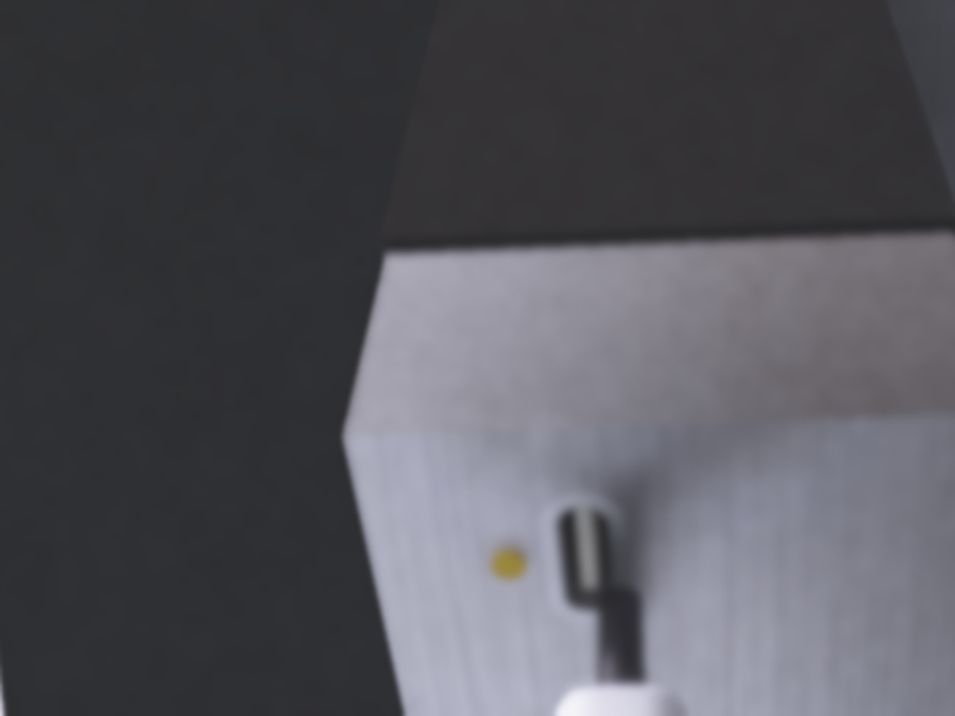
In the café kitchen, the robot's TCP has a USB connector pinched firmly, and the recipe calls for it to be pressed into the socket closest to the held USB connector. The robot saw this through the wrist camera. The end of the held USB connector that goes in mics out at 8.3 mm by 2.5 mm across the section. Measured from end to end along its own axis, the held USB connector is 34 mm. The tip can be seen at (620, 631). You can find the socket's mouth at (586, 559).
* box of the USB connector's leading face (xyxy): [597, 582, 643, 677]
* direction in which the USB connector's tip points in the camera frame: [-0.02, -0.55, 0.84]
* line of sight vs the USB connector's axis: 53°
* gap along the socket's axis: 2 mm
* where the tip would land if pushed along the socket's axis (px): (620, 605)
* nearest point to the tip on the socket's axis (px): (585, 585)

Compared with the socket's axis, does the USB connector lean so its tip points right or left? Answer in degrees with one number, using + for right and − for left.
-1

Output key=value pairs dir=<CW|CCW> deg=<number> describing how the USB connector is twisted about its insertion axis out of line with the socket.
dir=CW deg=3

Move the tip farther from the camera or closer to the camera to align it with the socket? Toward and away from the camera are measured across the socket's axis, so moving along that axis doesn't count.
closer

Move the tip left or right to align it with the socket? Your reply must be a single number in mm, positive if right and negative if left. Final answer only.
-2

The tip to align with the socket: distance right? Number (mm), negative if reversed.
-2
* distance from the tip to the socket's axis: 4 mm
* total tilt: 1°
